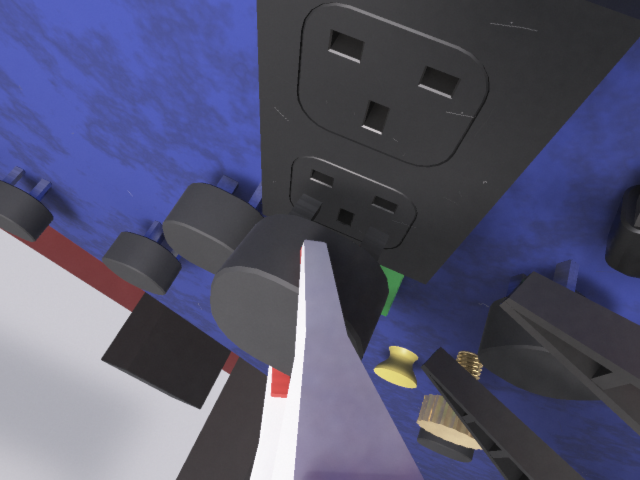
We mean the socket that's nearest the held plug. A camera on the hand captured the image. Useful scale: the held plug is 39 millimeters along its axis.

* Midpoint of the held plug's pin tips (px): (336, 238)
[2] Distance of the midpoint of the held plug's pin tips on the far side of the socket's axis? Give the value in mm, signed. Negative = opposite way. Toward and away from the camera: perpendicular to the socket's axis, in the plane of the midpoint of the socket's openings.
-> -5.7
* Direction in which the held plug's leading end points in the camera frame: [0.40, -0.64, 0.65]
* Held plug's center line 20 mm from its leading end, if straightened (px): (311, 292)
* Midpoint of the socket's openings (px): (348, 206)
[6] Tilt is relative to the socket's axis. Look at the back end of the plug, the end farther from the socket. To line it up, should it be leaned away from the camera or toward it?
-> Away
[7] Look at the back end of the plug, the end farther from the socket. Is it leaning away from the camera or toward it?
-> Toward it
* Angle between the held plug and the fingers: 25°
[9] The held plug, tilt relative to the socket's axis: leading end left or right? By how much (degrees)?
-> 4° right
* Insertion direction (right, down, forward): [0.40, -0.81, 0.43]
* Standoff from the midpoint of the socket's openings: 15.8 mm
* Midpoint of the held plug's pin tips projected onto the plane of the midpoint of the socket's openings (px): (354, 199)
